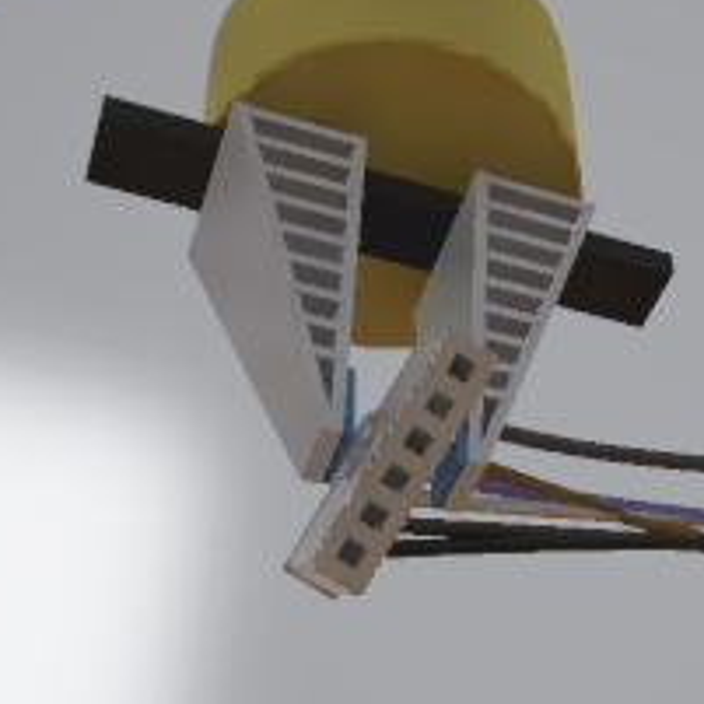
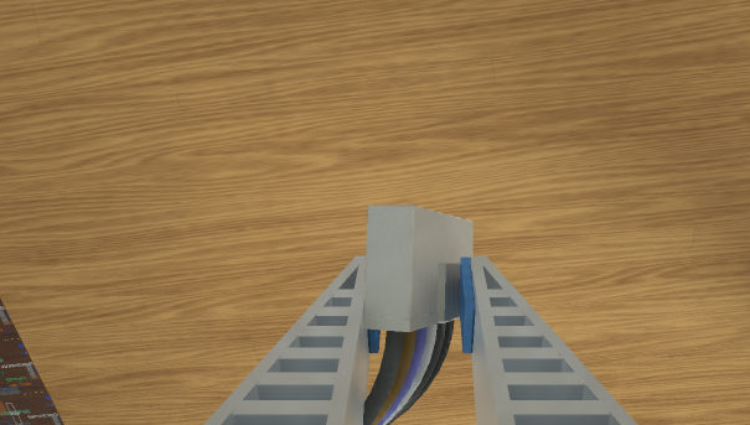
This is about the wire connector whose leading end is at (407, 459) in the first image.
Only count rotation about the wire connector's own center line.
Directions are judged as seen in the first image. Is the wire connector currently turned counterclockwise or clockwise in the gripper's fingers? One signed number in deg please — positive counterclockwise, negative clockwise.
-19.8
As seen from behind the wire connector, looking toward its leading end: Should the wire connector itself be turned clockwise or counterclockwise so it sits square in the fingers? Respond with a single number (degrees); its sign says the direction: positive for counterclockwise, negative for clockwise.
-19.8
